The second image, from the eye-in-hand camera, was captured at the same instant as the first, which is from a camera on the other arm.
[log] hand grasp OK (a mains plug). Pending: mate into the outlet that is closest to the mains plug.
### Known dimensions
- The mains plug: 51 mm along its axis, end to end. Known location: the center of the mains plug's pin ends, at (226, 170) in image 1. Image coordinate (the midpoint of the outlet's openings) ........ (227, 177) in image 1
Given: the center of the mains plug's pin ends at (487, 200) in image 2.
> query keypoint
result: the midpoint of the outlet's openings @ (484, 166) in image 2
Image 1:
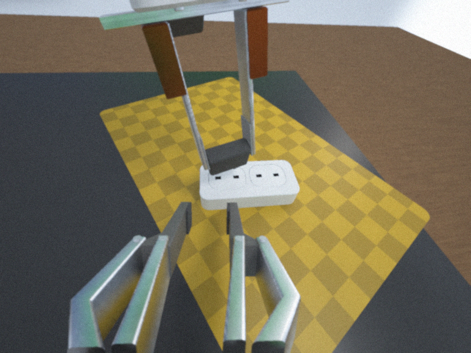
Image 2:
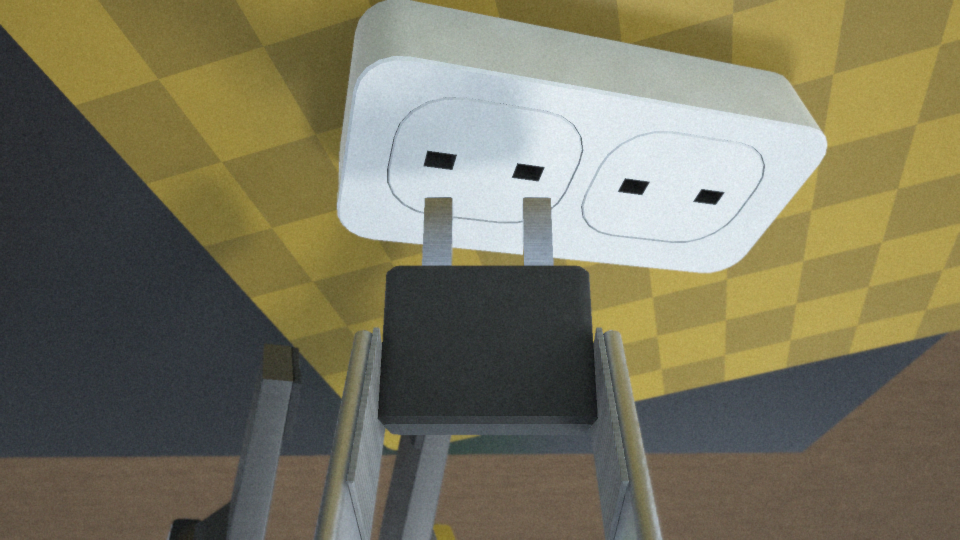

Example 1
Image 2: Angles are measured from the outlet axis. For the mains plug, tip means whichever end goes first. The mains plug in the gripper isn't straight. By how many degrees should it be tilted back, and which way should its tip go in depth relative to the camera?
17°, tip away from the camera

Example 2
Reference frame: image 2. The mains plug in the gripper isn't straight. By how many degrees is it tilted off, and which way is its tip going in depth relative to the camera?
17°, tip toward the camera

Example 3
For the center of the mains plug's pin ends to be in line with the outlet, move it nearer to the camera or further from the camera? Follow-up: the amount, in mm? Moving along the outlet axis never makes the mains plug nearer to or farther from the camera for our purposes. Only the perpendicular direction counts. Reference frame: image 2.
further, 1.1 mm

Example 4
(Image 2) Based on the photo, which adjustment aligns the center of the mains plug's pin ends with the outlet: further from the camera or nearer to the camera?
further

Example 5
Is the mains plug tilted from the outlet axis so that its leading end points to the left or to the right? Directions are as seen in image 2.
right

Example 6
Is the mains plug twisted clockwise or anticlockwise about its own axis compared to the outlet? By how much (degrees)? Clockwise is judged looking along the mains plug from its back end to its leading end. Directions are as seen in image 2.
anticlockwise, 16 degrees

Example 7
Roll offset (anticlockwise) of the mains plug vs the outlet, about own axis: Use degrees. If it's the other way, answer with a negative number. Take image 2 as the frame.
16
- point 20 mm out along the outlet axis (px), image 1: (227, 166)
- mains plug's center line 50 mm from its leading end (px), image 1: (228, 150)
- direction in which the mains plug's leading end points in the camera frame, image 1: [-0.08, 0.36, 0.93]
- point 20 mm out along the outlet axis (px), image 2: (494, 226)
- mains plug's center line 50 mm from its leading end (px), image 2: (487, 422)
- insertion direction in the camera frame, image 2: [-0.11, -0.76, 0.64]
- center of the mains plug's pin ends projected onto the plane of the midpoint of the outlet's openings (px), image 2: (482, 163)
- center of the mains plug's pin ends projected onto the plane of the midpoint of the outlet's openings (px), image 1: (226, 177)
